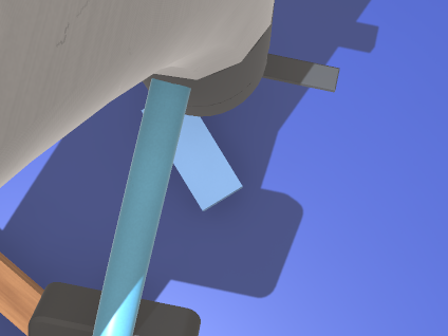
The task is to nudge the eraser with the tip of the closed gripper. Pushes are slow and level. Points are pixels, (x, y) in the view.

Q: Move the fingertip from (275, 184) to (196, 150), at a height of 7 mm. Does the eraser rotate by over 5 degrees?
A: Yes
